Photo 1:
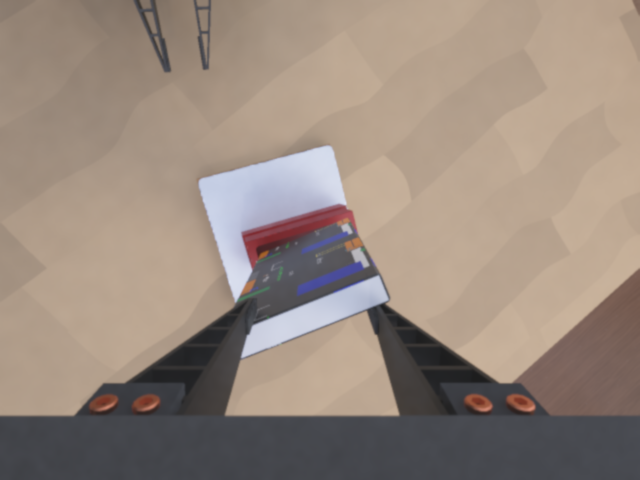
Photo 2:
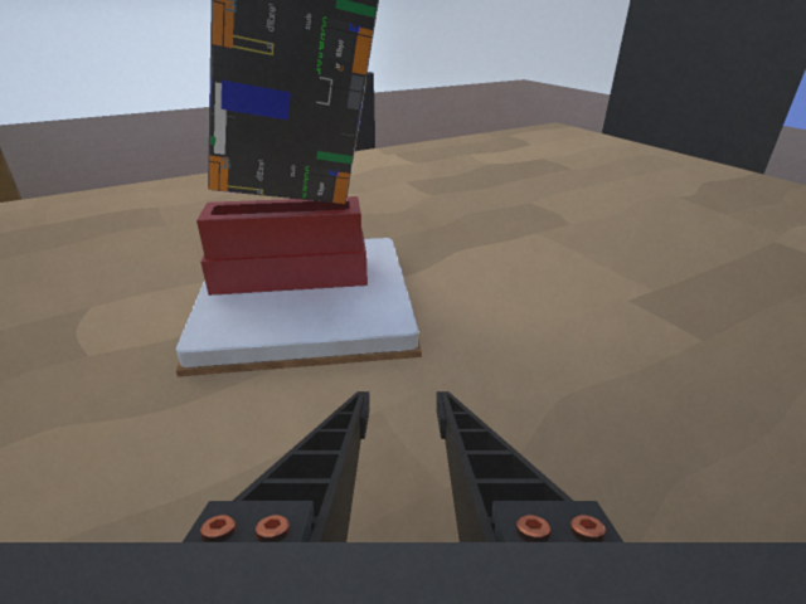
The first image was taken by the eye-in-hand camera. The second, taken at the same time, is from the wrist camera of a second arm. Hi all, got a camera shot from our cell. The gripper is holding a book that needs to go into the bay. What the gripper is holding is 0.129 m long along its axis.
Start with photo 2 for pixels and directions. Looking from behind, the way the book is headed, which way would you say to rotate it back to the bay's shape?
Clockwise.
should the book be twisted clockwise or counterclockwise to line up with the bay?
clockwise
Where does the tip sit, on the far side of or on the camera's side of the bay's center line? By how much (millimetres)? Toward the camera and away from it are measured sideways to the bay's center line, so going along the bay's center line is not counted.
0 mm
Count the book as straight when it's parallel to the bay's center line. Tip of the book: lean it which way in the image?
Right
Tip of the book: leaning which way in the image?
Left
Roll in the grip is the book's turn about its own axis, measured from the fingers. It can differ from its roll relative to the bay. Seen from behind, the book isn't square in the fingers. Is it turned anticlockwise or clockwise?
anticlockwise
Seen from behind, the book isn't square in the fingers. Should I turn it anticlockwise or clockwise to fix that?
clockwise
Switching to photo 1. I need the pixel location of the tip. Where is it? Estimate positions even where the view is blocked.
x=307, y=243
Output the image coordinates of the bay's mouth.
x=304, y=242
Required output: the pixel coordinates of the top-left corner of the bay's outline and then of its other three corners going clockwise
x=254, y=247, x=347, y=219, x=352, y=238, x=260, y=266
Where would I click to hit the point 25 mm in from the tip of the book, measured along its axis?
x=306, y=252
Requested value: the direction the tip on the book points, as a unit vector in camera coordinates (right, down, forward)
[0.00, -0.19, 0.98]
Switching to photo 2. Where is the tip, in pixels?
x=279, y=193
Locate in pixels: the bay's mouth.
x=282, y=207
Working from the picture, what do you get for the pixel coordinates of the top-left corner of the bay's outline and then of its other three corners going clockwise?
x=214, y=205, x=349, y=199, x=350, y=209, x=209, y=215
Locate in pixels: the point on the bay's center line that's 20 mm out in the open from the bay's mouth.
x=277, y=170
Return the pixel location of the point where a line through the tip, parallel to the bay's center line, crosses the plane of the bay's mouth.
x=281, y=207
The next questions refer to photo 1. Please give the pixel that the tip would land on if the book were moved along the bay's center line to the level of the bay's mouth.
x=305, y=242
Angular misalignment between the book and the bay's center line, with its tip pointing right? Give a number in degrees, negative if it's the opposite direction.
11
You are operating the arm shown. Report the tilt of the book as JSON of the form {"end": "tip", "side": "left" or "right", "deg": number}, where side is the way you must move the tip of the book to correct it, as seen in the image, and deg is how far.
{"end": "tip", "side": "left", "deg": 11}
